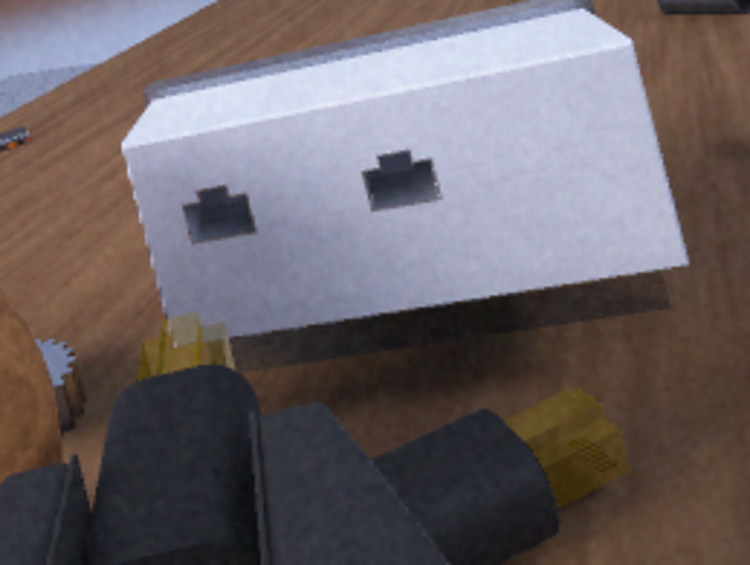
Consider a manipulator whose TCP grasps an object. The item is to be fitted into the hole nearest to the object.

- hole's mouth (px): (219, 218)
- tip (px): (189, 353)
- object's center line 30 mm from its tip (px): (182, 520)
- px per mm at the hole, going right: 5.5
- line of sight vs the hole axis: 26°
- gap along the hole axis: 37.9 mm
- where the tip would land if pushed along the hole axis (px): (225, 229)
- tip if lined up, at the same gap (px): (181, 338)

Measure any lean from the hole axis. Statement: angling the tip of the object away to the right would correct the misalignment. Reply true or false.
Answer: true

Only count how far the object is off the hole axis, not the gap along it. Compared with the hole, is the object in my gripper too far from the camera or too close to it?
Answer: It's too far from the camera.

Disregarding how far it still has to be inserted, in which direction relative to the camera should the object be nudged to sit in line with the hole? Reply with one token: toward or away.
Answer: toward

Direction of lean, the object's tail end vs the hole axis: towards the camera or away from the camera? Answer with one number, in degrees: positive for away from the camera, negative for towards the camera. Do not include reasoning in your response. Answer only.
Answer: -5

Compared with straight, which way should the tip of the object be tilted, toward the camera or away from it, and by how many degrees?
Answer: Toward the camera, 5°
